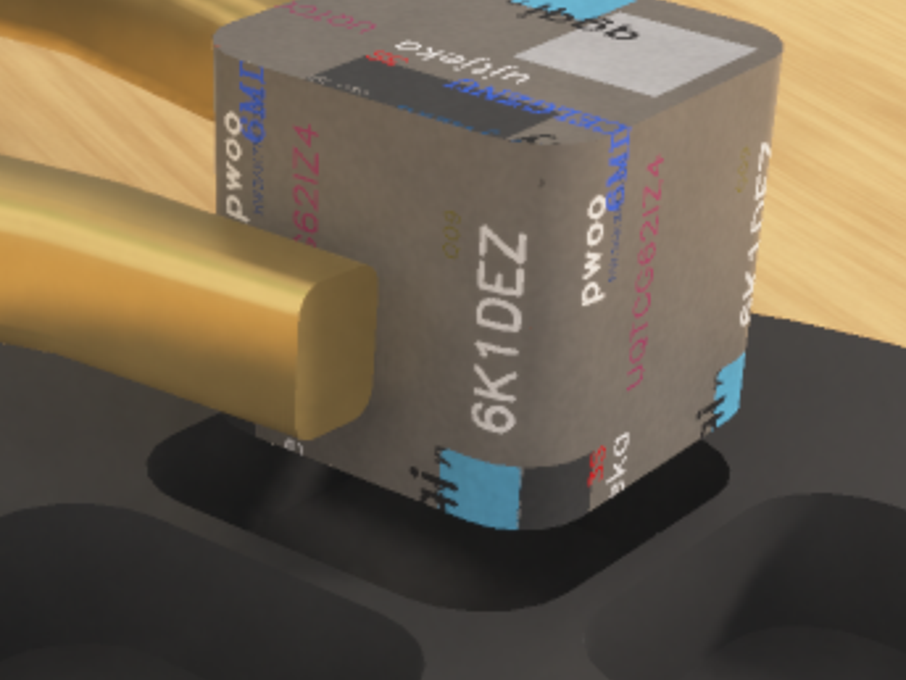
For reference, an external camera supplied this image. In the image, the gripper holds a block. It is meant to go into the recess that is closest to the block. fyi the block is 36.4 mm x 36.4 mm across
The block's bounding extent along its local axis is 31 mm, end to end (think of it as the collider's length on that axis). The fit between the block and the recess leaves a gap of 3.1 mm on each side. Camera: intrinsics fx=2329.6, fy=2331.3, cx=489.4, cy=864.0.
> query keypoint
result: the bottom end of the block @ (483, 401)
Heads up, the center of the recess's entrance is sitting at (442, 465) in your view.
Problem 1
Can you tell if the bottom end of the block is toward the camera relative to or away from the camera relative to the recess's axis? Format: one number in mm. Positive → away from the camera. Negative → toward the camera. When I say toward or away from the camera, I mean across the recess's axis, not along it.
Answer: 1.4
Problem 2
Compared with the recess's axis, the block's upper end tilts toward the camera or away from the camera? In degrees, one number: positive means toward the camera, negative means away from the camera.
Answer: 1.5
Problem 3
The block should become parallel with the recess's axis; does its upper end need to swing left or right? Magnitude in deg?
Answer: 1.0 degrees right
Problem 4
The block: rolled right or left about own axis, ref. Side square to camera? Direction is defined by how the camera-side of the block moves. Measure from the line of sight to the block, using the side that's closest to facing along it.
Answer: left
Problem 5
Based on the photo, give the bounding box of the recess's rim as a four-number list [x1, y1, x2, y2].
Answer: [99, 328, 769, 637]
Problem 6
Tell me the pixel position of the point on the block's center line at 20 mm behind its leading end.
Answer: (495, 179)
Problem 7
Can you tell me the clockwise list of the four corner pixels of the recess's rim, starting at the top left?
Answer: (99, 469), (397, 328), (769, 461), (499, 637)
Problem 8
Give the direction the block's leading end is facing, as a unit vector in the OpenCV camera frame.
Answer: [-0.05, 0.80, 0.60]
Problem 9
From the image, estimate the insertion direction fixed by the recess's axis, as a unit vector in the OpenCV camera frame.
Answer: [-0.07, 0.81, 0.58]
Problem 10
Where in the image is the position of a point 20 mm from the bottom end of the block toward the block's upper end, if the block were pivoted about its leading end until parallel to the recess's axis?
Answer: (499, 177)
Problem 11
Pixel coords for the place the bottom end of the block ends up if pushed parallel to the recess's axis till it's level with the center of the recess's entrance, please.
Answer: (479, 460)
